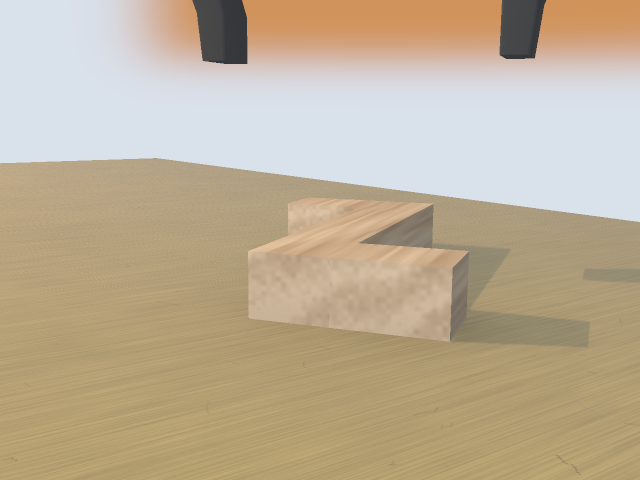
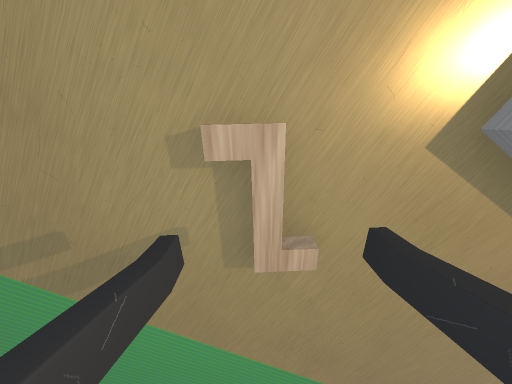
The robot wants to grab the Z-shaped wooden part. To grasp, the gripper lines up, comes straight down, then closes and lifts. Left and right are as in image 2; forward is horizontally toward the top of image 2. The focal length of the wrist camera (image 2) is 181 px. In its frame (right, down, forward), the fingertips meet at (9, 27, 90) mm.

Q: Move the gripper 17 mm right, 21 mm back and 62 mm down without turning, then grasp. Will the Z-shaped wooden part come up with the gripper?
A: Yes

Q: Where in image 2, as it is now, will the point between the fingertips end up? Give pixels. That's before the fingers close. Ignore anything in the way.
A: (284, 220)

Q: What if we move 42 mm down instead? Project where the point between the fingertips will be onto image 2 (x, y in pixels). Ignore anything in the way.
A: (267, 208)

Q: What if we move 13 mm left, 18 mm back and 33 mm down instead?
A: (249, 238)

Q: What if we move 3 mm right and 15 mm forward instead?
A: (281, 219)

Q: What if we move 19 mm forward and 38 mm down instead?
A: (268, 185)

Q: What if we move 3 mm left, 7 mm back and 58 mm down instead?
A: (261, 207)

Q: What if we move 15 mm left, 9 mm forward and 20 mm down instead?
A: (244, 212)

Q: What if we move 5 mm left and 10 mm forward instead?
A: (265, 230)
